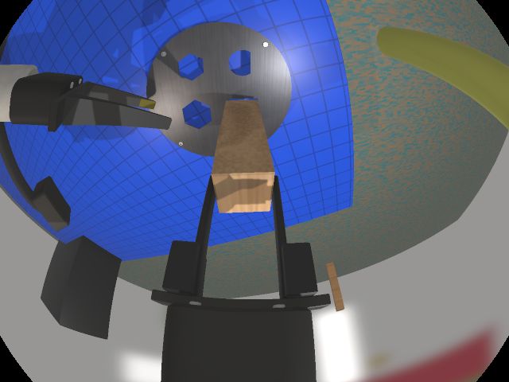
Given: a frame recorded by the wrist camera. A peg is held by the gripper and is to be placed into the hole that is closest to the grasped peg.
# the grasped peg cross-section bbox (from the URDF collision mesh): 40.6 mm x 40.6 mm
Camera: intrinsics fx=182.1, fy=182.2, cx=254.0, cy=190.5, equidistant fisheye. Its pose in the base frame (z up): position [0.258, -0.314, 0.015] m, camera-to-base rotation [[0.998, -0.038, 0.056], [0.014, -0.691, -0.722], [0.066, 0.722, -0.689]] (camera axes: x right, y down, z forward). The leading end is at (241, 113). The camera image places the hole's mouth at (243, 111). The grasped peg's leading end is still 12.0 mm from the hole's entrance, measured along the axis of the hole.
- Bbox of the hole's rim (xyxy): [227, 98, 257, 125]
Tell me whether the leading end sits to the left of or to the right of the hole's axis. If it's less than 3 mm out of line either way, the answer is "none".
none
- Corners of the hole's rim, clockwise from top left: (227, 99), (257, 98), (257, 124), (229, 125)
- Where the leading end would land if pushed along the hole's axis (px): (241, 110)
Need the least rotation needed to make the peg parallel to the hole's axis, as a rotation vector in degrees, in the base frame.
[0, 0, 0]
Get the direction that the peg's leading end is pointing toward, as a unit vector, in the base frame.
[0.00, 0.00, -1.00]
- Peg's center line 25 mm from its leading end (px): (242, 120)
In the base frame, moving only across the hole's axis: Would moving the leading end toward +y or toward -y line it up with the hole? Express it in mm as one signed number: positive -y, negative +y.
2.4
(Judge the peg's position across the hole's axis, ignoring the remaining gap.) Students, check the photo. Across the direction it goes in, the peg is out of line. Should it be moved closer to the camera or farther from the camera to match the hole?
Farther
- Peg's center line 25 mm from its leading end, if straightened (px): (242, 120)
